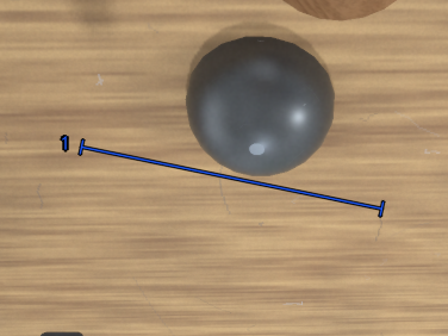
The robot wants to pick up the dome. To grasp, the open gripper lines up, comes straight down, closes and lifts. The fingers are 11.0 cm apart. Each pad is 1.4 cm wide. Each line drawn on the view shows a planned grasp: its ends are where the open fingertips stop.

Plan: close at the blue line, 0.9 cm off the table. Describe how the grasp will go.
A finger catches its edge, and pushes it aside.
